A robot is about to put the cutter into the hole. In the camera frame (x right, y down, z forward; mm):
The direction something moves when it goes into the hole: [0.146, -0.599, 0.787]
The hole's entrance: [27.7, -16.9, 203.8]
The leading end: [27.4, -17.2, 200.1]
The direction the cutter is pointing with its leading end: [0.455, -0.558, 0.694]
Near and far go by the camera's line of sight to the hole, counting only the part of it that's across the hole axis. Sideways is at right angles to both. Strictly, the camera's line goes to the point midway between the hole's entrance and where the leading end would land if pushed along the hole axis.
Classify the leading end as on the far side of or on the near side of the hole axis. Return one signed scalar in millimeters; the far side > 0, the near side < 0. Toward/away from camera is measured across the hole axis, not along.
-2

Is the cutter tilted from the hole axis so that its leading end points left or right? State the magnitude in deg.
right, 19 degrees

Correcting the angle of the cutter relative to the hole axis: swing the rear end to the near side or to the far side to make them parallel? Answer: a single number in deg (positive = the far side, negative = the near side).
-1
